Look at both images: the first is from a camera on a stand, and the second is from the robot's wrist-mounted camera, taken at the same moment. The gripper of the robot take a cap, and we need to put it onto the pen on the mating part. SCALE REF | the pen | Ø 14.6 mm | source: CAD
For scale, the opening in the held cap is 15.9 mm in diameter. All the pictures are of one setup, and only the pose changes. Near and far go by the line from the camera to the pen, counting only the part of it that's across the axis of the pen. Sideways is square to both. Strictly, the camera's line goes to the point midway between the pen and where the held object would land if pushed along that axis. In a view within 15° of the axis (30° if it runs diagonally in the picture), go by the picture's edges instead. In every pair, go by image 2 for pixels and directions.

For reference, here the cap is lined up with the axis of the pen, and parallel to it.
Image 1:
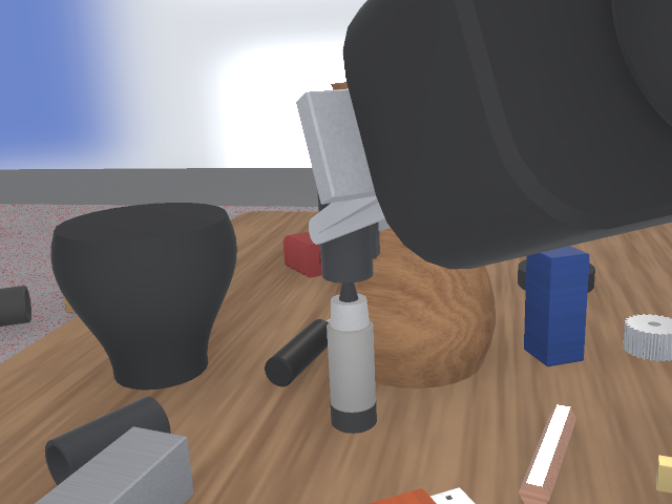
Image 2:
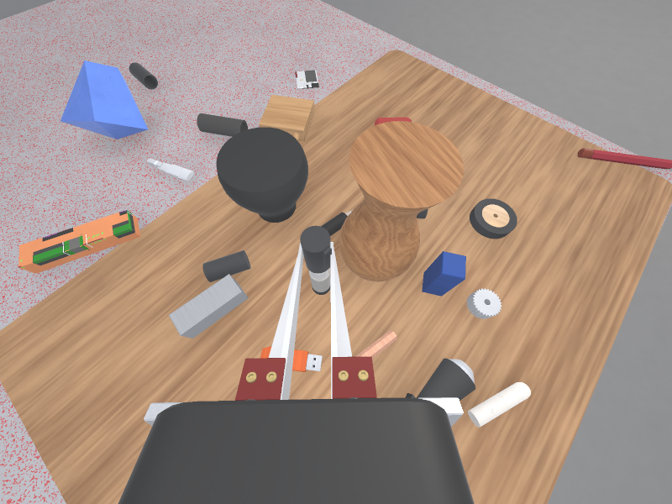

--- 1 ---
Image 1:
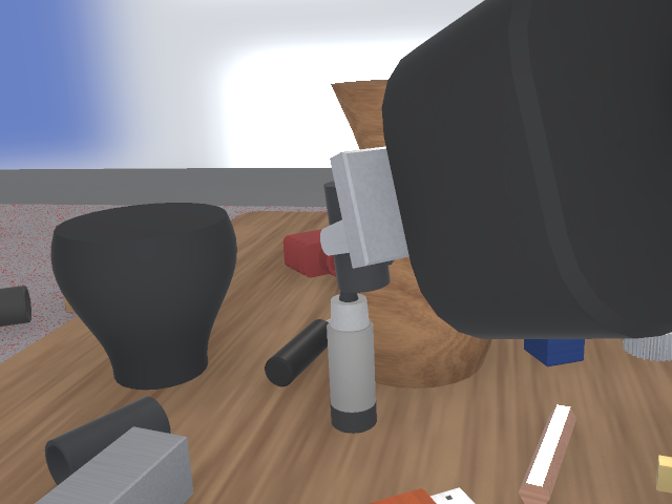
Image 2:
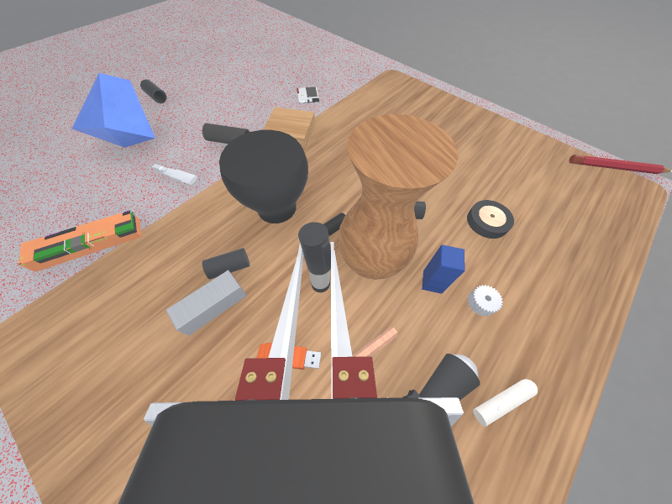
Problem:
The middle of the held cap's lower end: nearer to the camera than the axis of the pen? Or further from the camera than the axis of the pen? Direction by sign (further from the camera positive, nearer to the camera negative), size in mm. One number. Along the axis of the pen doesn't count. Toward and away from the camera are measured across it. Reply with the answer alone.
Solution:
-8.8
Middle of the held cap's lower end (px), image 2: [319, 264]
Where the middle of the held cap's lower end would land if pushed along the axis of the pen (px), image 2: [319, 264]
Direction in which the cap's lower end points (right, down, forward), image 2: [0.05, 0.55, 0.83]

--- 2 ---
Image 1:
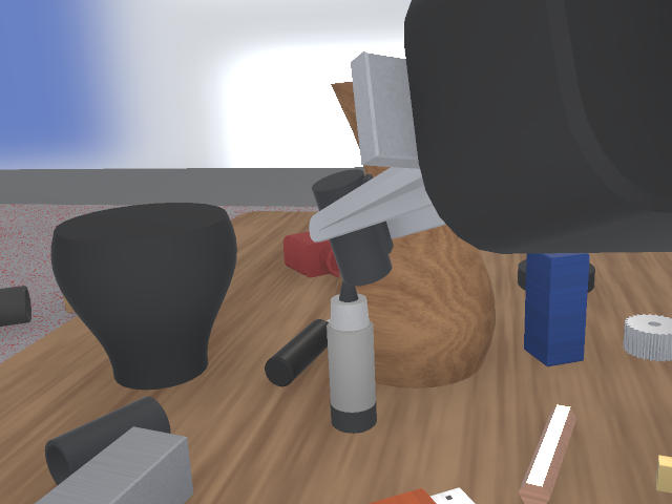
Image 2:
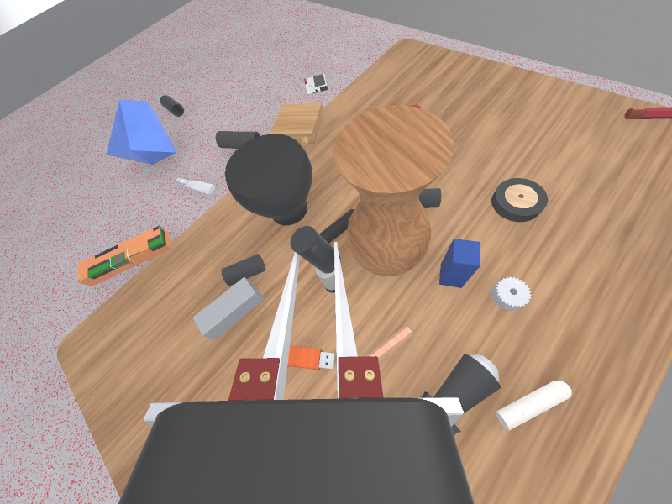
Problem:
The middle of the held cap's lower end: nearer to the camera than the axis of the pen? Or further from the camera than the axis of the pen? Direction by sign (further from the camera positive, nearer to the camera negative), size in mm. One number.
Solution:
-5.5
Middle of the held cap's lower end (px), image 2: [329, 261]
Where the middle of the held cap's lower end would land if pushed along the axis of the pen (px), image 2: [329, 263]
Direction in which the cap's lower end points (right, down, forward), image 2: [0.43, 0.41, 0.81]

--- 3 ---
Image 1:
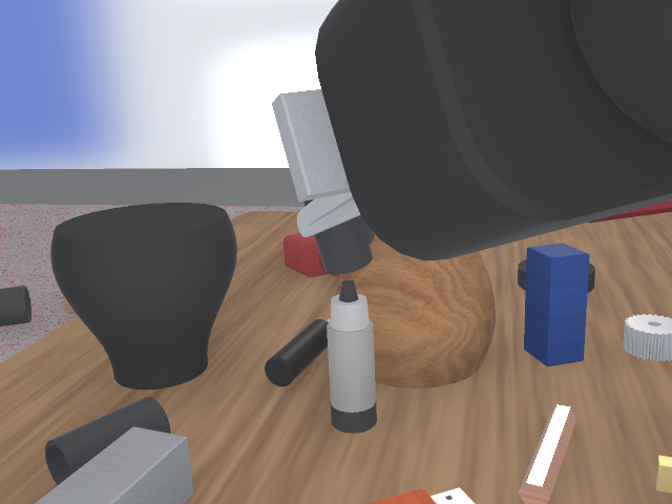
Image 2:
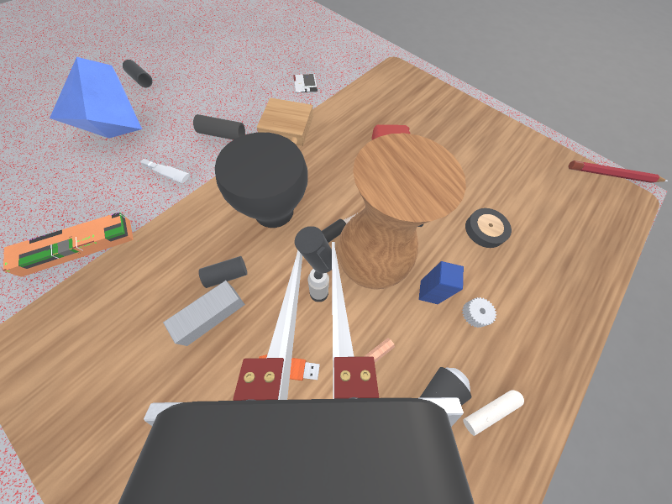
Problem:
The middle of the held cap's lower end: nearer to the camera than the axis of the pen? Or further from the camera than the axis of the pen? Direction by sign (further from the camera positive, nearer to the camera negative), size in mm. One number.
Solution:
6.2
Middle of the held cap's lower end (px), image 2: [323, 261]
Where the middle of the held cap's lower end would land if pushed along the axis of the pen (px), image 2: [323, 264]
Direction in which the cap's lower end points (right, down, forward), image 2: [0.21, 0.40, 0.89]

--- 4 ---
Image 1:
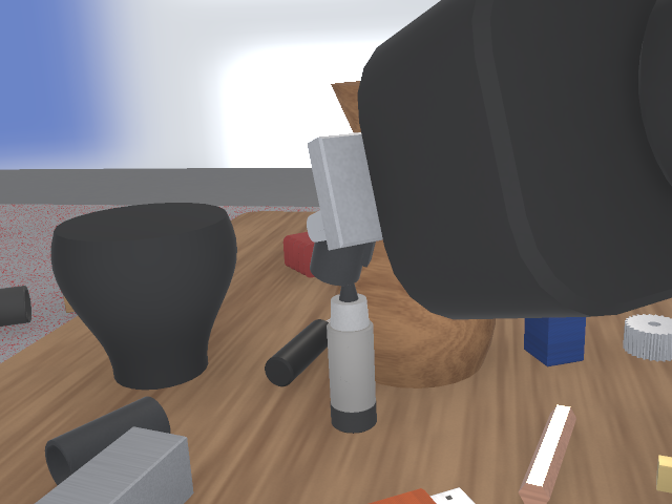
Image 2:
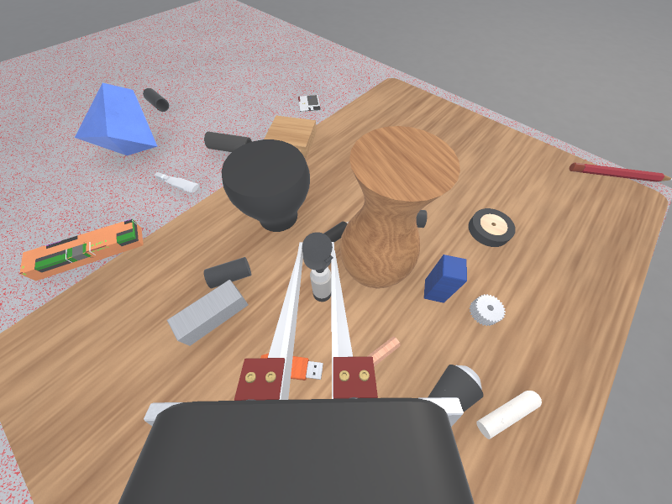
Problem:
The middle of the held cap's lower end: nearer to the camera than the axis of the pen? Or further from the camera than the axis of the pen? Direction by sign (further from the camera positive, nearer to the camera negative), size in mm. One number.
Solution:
4.9
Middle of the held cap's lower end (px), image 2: [315, 257]
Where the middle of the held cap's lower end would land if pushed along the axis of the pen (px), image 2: [316, 259]
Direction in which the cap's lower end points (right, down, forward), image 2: [-0.10, 0.21, 0.97]
